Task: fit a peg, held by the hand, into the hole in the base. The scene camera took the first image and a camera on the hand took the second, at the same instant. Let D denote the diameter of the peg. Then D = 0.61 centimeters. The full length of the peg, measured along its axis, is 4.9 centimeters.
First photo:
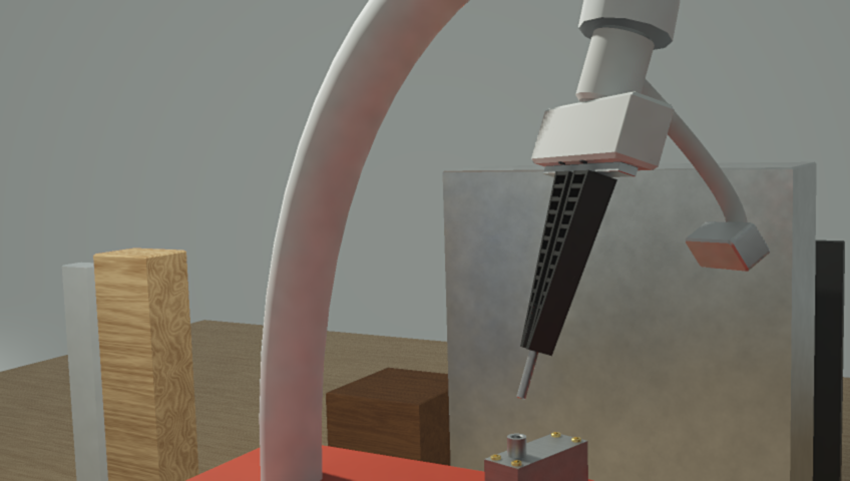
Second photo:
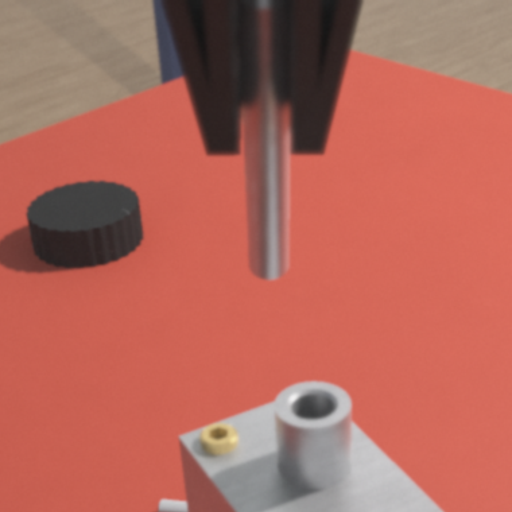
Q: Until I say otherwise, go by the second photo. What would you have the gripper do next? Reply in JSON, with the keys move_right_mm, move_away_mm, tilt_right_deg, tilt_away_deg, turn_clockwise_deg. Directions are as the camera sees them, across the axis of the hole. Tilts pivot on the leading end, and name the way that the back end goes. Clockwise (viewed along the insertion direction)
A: {"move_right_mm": 5.8, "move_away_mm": 1.2, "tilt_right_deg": -2, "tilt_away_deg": 19, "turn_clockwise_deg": 0}
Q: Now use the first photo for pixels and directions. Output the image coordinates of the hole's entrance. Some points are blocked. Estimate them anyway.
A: [516, 436]
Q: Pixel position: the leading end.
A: [521, 398]
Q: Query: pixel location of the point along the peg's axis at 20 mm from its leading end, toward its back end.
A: [529, 368]
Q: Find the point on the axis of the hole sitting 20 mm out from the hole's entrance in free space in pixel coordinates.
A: [516, 406]
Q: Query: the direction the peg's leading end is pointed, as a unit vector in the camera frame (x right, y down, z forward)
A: [-0.27, 0.96, -0.03]
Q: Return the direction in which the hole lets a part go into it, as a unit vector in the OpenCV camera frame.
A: [0.03, 0.99, 0.11]
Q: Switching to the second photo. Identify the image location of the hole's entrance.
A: [312, 404]
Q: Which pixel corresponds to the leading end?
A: [268, 267]
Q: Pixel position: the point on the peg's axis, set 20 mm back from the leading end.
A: [267, 171]
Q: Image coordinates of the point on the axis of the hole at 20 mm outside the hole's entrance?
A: [308, 300]
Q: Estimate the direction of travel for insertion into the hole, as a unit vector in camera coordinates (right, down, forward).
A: [0.06, 0.84, 0.54]
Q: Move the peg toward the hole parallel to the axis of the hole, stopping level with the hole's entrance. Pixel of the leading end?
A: [277, 410]
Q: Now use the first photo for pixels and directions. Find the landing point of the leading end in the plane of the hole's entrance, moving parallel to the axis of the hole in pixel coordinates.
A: [521, 438]
